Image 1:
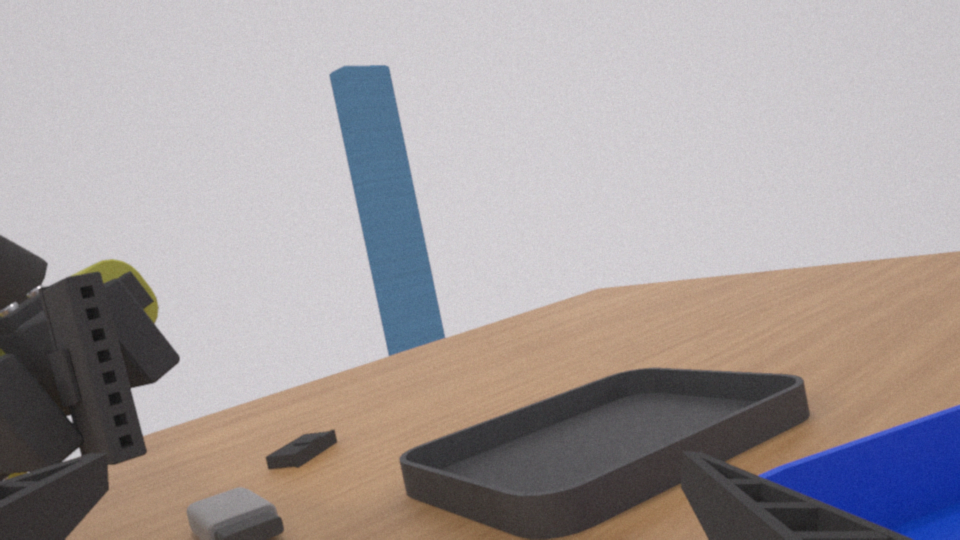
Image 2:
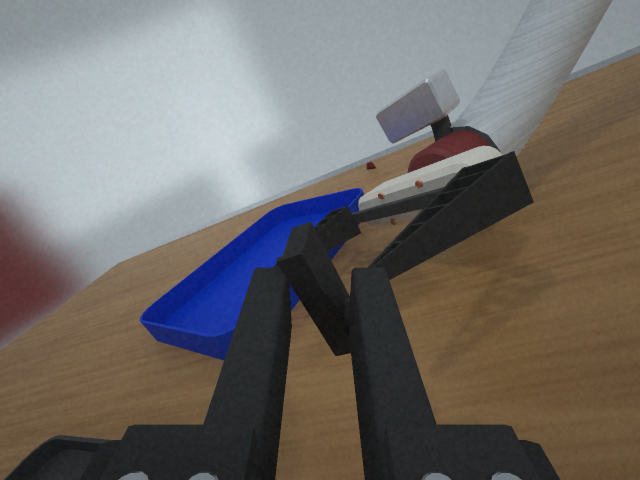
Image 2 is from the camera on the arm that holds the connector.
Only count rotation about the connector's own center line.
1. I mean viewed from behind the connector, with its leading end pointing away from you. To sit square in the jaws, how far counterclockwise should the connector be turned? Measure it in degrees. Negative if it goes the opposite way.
-24.5
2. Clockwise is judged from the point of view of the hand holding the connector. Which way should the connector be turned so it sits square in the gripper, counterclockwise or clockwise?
clockwise
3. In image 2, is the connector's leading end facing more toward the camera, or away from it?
away
